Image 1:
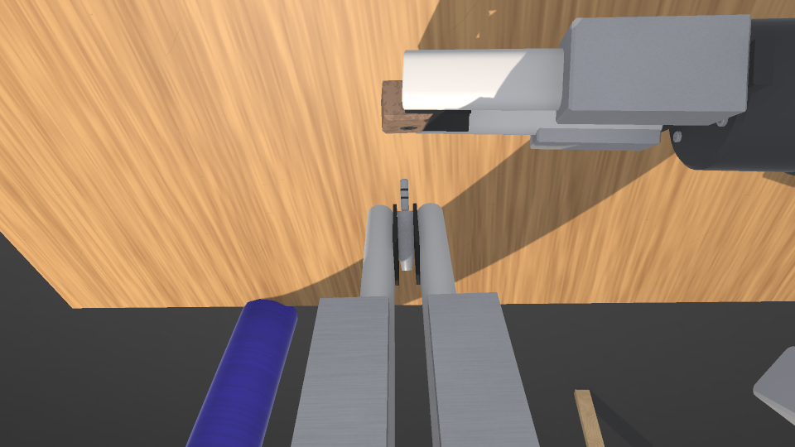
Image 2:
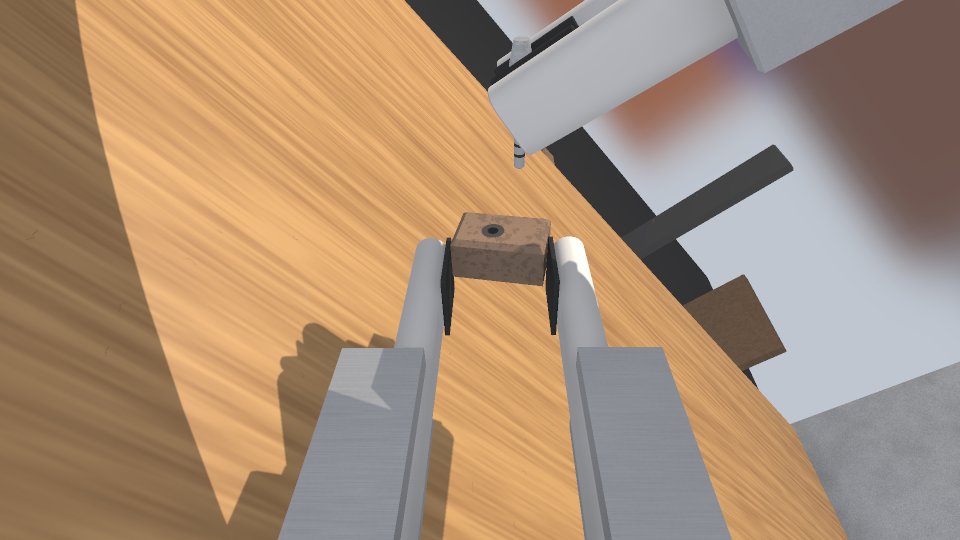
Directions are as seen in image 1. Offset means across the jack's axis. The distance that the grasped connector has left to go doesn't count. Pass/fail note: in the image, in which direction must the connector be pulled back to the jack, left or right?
Right
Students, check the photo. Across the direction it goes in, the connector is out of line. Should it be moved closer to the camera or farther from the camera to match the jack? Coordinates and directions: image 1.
Farther
